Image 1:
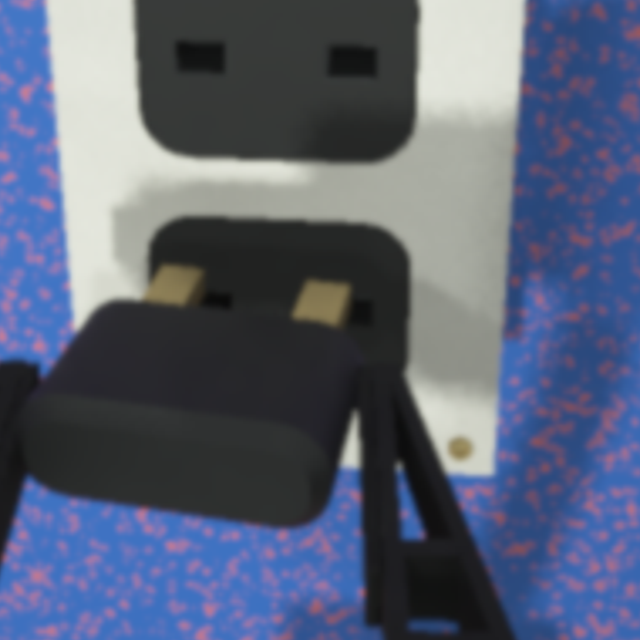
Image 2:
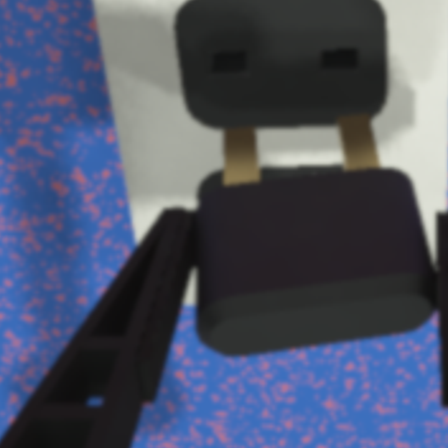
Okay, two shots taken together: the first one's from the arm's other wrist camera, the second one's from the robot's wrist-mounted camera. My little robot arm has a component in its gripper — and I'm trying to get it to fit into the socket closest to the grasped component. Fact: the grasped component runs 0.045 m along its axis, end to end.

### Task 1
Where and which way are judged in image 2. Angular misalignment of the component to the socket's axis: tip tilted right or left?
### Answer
left
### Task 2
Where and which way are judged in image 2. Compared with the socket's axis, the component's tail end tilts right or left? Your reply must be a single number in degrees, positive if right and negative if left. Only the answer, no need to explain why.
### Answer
7
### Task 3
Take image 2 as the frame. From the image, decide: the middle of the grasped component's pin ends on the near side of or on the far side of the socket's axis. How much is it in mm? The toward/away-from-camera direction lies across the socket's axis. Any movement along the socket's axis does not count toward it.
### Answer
far side, 9 mm
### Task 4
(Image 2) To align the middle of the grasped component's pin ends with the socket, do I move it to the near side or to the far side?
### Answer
near side
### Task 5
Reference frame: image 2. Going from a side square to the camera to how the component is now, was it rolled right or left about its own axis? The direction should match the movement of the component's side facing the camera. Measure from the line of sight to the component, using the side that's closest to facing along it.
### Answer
right
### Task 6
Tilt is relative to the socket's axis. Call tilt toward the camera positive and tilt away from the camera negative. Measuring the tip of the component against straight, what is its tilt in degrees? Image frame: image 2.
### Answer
+4°
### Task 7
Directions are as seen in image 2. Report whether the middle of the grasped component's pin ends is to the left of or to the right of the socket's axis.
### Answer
right
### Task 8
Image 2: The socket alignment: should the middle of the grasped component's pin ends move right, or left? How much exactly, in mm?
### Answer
left, 4 mm
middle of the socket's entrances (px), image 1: x=278, y=310
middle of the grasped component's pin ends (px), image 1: x=255, y=285
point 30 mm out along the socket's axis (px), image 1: x=256, y=438
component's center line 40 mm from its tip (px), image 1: x=176, y=446
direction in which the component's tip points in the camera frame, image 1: [0.21, -0.29, 0.93]
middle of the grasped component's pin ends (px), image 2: x=297, y=127
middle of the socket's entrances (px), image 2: x=283, y=62
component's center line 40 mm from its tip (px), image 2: x=318, y=298
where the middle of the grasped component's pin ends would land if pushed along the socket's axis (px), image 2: x=298, y=102
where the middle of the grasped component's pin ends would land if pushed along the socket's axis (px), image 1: x=262, y=255
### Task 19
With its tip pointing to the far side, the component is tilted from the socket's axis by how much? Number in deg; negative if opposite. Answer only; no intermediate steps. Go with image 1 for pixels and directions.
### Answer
4
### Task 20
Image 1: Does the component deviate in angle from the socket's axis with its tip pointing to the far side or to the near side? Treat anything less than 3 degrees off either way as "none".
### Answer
far side
